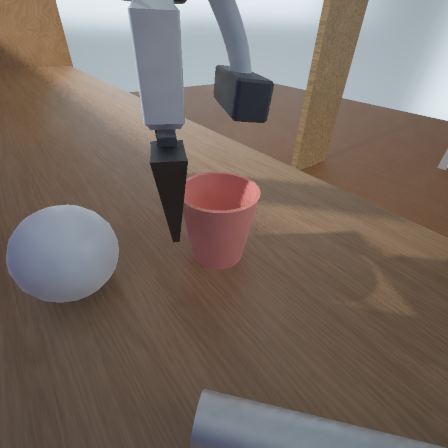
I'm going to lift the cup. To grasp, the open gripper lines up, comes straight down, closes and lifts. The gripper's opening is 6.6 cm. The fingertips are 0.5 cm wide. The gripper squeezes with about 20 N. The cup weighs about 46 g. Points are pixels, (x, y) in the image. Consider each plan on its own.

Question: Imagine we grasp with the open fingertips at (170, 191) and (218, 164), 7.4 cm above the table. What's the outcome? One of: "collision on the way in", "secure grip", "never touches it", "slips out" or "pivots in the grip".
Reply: never touches it

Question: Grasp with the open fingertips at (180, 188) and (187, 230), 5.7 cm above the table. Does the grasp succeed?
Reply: No.
